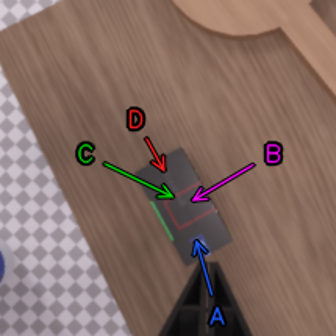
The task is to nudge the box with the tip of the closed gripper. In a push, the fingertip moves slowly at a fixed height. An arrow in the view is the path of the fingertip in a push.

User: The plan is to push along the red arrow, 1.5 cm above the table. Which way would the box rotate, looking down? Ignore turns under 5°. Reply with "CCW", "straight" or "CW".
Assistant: straight
